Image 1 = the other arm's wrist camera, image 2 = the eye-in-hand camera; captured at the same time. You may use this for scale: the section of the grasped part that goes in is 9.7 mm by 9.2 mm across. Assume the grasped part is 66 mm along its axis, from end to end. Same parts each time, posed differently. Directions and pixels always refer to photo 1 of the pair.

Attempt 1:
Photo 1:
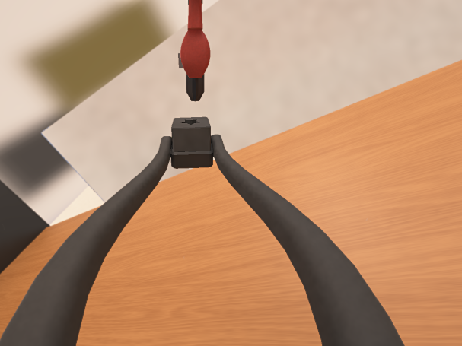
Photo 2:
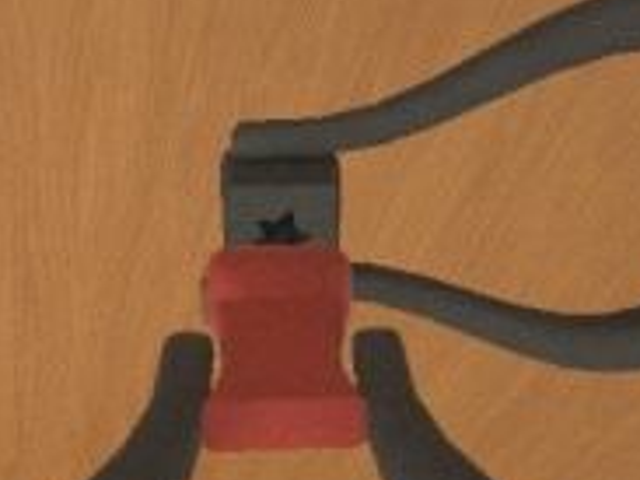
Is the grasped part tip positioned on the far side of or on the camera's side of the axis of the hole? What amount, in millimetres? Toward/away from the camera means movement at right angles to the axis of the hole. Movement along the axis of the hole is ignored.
Far side, 1.1 mm
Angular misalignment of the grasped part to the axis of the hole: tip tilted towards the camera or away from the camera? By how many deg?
0°
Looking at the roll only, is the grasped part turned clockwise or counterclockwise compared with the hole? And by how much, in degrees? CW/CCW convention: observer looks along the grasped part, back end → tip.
0°
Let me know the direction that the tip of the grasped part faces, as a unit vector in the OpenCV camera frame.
[0.01, 0.92, 0.39]
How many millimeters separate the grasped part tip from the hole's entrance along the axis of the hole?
11.8 mm

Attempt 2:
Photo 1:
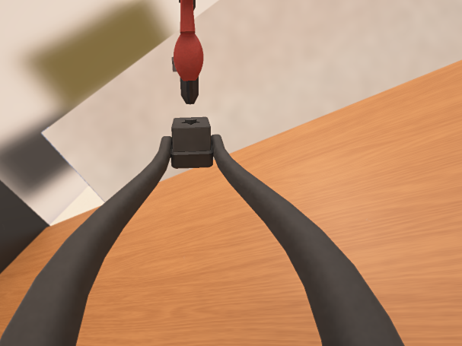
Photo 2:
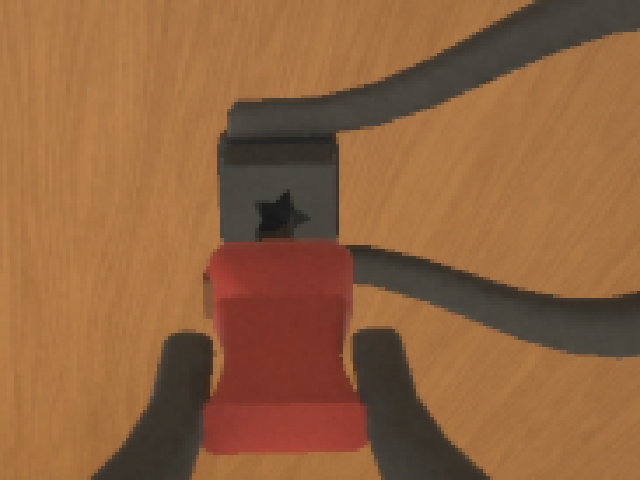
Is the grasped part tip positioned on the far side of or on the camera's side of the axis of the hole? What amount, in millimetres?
0.0 mm
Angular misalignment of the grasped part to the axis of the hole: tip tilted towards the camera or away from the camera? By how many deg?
0°
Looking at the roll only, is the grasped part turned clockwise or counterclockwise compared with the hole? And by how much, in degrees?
0°
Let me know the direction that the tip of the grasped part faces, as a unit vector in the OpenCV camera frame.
[0.03, 0.92, 0.38]
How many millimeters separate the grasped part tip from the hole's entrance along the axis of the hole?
10.4 mm

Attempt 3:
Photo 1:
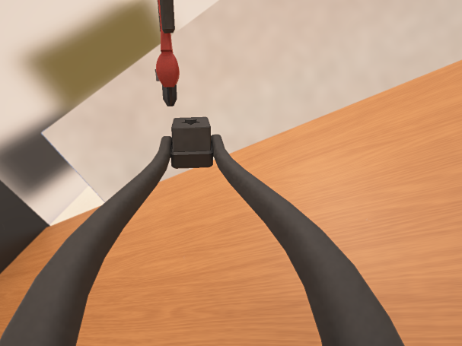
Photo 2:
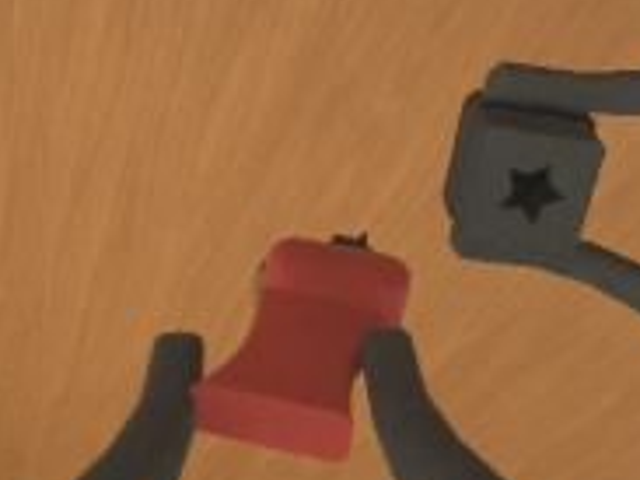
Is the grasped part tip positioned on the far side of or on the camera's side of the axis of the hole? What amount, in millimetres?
Far side, 29.6 mm
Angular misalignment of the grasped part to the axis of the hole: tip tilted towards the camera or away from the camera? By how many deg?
Towards, 10°
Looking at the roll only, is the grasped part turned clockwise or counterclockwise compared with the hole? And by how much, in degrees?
Counterclockwise, 1°
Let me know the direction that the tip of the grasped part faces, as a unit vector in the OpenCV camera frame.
[0.04, 0.97, 0.22]
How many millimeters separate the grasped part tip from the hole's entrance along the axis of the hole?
3.5 mm

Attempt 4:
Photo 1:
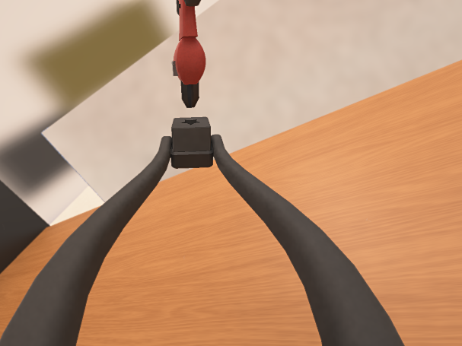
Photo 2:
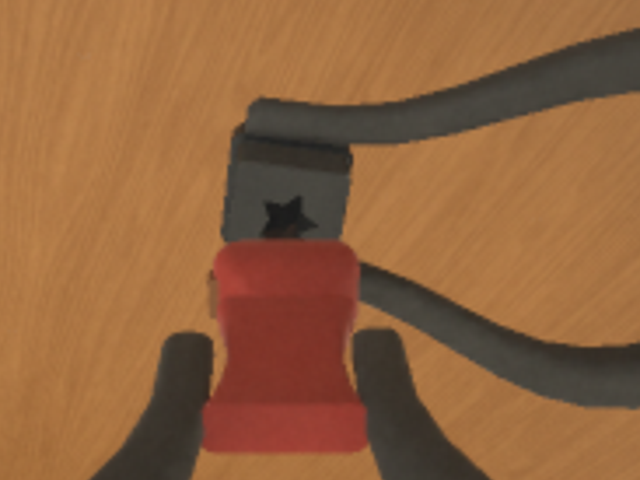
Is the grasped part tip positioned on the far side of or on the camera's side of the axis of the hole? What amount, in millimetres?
0.0 mm
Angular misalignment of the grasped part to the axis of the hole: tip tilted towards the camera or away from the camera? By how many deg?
Towards, 1°
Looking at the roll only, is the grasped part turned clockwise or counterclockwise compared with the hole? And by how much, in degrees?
Counterclockwise, 9°
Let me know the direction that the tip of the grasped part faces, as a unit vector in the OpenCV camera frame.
[0.03, 0.93, 0.37]
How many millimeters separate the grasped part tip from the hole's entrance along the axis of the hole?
8.4 mm
